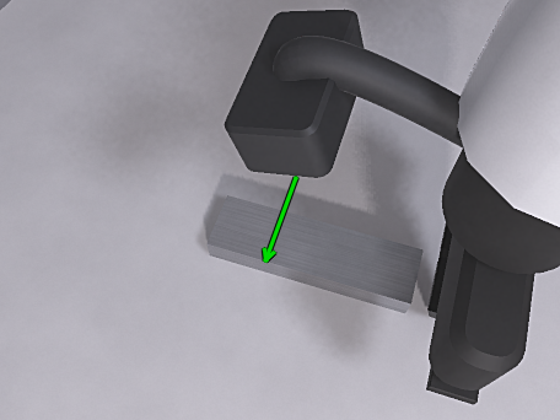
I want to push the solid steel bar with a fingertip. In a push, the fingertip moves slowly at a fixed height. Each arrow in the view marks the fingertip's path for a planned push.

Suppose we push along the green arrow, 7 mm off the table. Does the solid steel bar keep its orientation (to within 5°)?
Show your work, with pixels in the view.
The push goes from [295, 178] to [265, 260].
In the view, it goes mostly down.
The center of mass is at [313, 252].
The push's line passes left of the center of mass.
Pushing down, left of the center of mass, turns it counterclockwise.
Answer: No.
